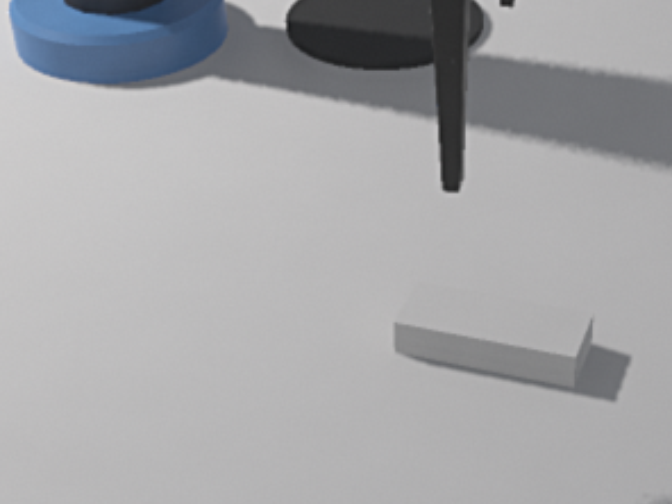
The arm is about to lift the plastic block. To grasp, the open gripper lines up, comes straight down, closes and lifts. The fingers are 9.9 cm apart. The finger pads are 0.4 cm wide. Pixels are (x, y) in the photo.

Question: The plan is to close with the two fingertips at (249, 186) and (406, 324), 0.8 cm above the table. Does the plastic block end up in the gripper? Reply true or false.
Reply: false
